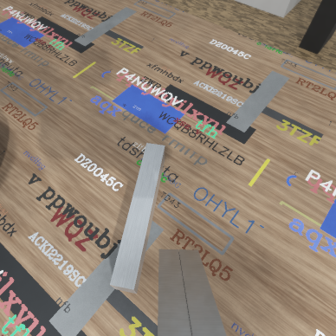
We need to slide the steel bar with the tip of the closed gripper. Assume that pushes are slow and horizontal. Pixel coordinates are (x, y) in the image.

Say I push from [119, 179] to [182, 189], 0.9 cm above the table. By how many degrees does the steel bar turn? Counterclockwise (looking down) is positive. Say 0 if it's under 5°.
-42
